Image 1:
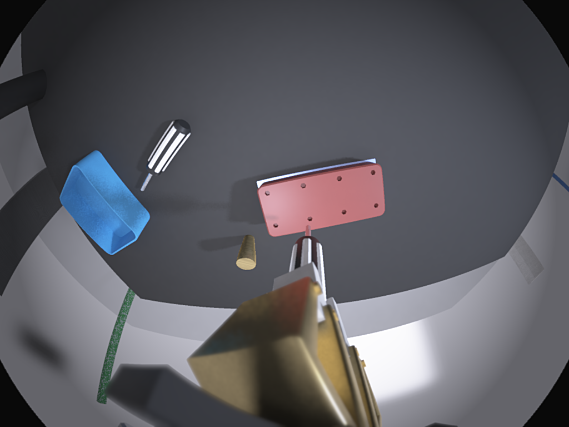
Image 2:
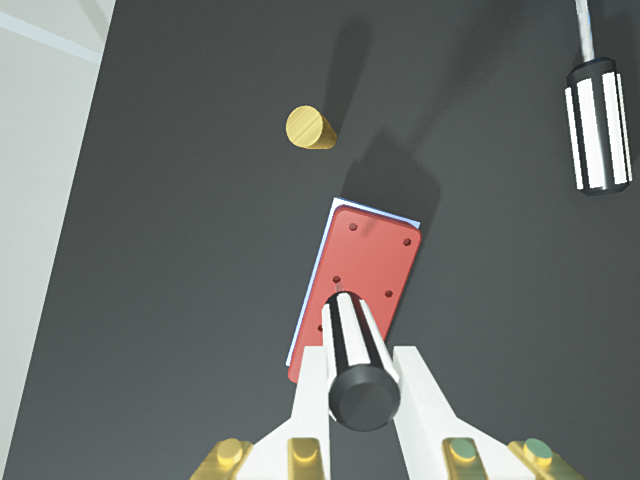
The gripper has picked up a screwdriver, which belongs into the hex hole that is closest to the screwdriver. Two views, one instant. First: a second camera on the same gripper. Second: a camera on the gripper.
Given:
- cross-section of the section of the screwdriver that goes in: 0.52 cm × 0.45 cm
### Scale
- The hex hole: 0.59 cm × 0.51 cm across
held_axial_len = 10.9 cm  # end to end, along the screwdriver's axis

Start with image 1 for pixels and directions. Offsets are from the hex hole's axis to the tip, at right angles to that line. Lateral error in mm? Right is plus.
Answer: -3.3 mm
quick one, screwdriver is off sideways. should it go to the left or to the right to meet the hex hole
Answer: to the right
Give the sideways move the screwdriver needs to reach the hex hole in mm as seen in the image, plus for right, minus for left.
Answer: +3.3 mm
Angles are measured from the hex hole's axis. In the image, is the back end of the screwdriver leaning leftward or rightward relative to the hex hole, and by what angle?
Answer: Leftward, 4°
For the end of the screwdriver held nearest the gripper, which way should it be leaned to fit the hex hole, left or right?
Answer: right
